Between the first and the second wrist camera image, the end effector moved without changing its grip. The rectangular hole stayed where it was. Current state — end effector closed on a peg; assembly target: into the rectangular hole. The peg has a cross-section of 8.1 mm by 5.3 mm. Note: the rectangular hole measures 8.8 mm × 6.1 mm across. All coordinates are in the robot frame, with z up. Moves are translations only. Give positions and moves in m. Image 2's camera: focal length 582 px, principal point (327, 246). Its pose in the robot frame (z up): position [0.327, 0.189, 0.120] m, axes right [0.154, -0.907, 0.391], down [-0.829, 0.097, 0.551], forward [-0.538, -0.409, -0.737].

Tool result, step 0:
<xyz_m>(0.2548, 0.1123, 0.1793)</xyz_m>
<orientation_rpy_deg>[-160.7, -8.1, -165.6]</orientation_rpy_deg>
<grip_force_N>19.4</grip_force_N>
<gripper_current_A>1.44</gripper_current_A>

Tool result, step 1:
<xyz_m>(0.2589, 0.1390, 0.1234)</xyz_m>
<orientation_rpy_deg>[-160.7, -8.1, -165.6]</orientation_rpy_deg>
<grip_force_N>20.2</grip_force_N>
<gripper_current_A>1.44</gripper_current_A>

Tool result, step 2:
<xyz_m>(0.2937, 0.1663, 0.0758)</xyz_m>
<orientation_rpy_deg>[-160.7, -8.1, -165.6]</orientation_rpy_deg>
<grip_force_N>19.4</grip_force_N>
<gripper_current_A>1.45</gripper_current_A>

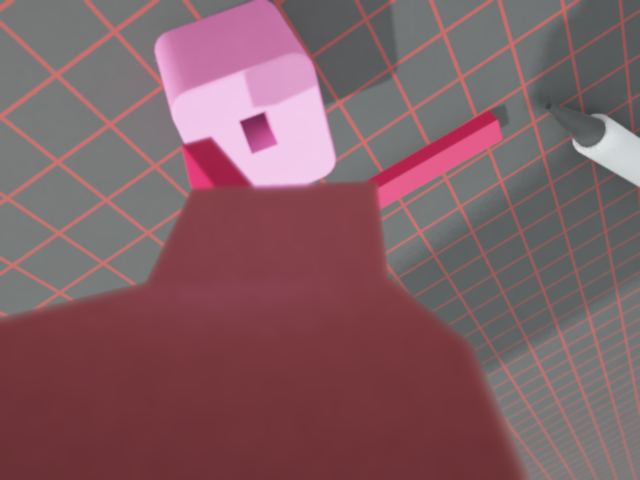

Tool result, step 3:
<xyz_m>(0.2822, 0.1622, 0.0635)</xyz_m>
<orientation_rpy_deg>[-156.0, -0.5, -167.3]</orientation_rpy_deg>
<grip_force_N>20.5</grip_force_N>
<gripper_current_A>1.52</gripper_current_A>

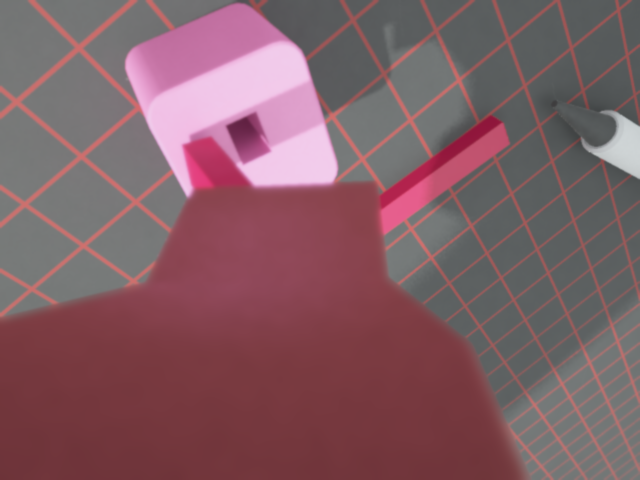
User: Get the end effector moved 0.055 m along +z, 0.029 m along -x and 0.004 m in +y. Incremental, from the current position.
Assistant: (-0.0290, 0.0040, 0.0550)

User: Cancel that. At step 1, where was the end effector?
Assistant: (0.2589, 0.1390, 0.1234)

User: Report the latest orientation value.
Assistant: [-156.0, -0.5, -167.3]

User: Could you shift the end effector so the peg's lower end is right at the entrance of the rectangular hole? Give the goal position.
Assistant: (0.2854, 0.1531, 0.0621)
